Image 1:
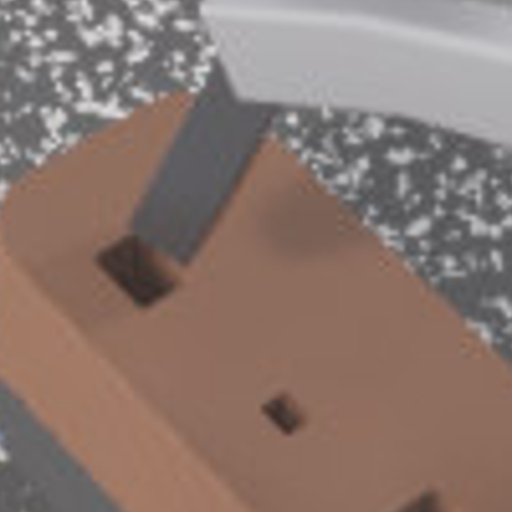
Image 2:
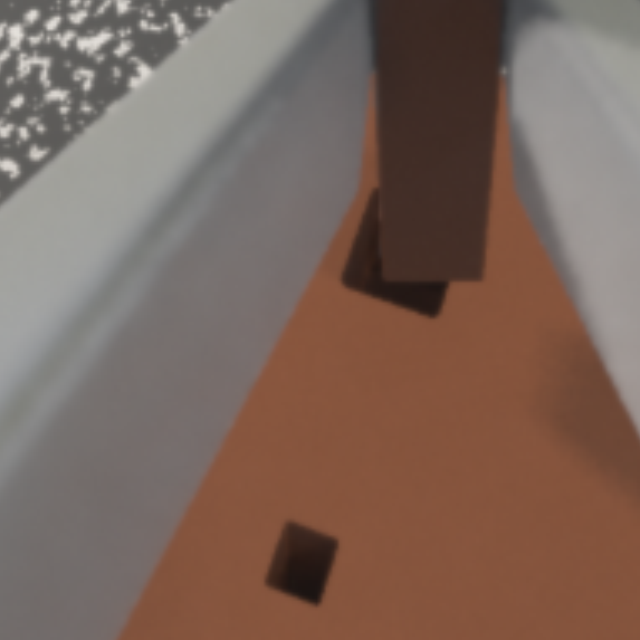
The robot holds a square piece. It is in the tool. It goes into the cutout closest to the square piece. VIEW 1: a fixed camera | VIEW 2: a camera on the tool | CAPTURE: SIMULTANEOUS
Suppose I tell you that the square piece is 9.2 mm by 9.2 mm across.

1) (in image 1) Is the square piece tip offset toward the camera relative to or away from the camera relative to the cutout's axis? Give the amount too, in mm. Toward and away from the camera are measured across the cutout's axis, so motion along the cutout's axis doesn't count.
2 mm away
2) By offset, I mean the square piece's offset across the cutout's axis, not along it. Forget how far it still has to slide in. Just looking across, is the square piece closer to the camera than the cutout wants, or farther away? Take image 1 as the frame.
farther away
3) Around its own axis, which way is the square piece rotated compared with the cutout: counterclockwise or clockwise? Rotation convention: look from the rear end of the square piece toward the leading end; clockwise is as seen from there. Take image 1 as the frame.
Counterclockwise
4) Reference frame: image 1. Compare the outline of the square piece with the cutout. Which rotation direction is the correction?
Clockwise
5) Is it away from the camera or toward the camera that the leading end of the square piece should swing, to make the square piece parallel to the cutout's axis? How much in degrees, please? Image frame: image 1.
3.2° toward
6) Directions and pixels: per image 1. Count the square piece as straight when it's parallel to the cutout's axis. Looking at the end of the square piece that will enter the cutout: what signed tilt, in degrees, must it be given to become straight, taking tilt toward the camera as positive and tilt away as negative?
3.2°
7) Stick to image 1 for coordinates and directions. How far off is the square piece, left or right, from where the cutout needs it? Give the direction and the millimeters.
2 mm right
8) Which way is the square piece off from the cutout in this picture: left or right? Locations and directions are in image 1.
right
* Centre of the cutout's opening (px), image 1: (144, 267)
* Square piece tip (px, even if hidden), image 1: (171, 227)
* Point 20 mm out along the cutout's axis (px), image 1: (178, 170)
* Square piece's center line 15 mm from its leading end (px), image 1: (207, 163)
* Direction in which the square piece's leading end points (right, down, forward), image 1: [-0.22, 0.63, 0.74]
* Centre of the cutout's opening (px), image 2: (404, 250)
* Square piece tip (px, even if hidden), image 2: (433, 228)
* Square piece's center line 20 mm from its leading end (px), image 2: (435, 144)
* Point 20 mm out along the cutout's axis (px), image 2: (411, 146)
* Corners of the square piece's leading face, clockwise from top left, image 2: (390, 181), (478, 182), (478, 277), (387, 277)
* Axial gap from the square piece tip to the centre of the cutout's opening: 7 mm
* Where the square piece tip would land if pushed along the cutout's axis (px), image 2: (430, 262)
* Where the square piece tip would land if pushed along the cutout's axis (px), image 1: (160, 259)
